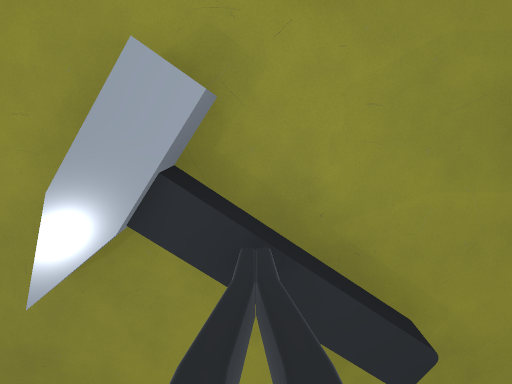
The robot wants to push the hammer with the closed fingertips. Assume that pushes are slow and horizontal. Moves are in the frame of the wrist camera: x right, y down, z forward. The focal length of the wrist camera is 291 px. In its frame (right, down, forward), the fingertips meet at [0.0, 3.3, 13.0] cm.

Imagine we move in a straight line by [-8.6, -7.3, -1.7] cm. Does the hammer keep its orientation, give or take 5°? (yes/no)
no

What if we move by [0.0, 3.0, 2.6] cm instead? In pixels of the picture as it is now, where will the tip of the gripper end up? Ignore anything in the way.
[255, 308]
